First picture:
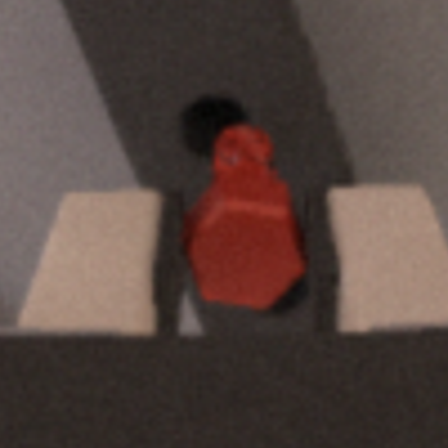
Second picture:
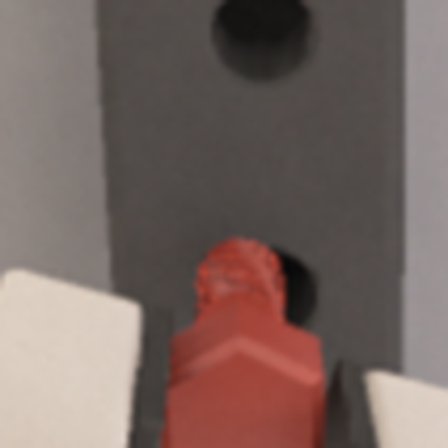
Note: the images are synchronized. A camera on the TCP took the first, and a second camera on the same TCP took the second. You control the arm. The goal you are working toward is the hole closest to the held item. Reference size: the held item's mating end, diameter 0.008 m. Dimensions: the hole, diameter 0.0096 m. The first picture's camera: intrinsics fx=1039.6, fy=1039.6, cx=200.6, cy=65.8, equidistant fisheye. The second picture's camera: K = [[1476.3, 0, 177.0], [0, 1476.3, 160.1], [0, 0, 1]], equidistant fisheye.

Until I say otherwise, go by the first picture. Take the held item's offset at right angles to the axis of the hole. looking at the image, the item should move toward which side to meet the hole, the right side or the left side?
the left side

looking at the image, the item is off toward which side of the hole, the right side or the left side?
the right side

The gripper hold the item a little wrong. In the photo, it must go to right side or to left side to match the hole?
Left side

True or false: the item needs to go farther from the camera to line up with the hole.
False

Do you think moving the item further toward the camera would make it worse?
No

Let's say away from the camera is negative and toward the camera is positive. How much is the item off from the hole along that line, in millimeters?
-2.1 mm
